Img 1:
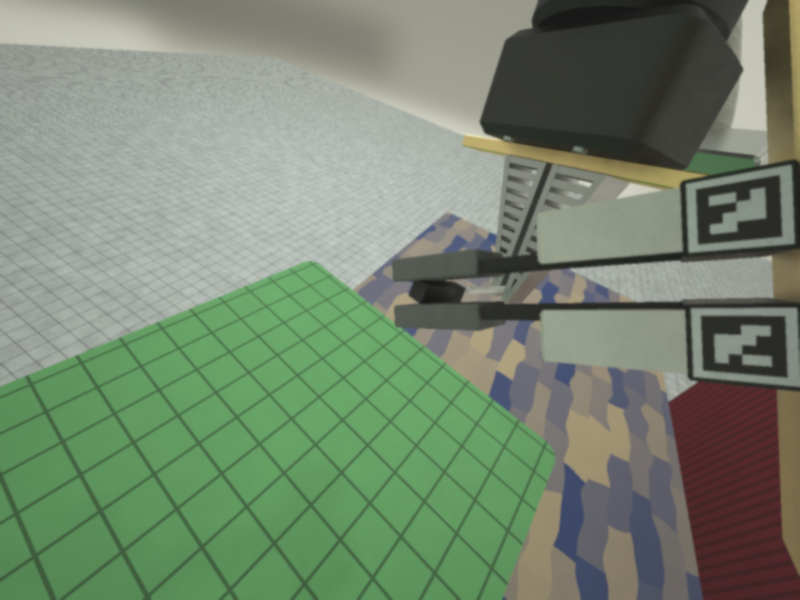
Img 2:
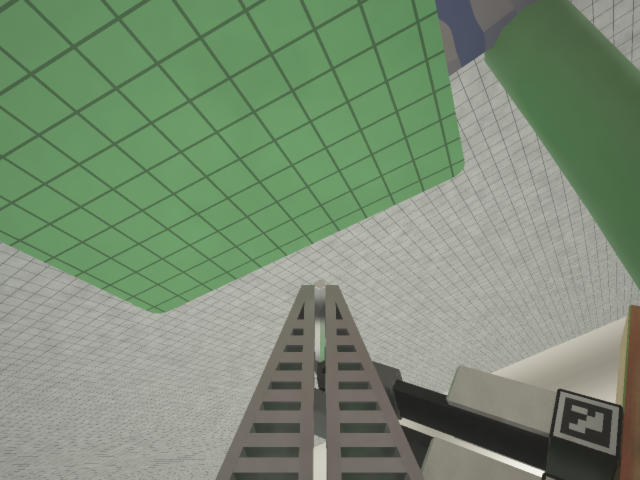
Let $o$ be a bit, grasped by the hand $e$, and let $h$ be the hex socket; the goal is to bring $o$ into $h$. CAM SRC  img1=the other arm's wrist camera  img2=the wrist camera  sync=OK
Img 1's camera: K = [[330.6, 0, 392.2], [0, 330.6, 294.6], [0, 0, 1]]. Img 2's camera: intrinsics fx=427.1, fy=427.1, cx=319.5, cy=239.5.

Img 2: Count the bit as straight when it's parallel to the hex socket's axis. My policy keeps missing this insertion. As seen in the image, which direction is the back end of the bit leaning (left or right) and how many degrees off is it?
Right, 5 degrees

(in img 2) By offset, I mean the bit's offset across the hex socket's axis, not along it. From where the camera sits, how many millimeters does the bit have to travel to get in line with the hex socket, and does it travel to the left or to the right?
1.9 mm, to the right

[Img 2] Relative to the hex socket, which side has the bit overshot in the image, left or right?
Left

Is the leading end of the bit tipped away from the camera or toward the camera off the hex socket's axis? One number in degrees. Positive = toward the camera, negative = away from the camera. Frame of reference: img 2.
-8

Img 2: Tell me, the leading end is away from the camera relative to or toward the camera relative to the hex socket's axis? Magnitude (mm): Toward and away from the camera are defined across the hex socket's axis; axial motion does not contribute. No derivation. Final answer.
Toward, 0.9 mm

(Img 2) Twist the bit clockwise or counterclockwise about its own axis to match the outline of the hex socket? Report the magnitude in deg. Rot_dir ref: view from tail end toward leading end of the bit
Unclear from this view: probably between 25° clockwise and 3° counterclockwise. I'd look again from closer, or from another side.
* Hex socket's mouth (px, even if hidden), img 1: [456, 293]
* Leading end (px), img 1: [466, 290]
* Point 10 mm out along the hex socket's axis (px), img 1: [469, 294]
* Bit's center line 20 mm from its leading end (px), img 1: [496, 289]
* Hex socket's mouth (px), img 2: [327, 369]
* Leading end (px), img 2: [320, 357]
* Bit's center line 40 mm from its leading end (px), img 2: [320, 288]
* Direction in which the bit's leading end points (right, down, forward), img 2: [0.00, 0.70, 0.71]
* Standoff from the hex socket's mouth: 9.1 mm
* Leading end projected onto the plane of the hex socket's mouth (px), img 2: [322, 372]
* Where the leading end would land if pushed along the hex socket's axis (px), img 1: [454, 288]

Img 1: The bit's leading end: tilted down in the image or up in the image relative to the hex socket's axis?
Down

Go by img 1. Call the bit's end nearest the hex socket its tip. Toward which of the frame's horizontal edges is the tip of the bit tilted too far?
Toward the bottom edge
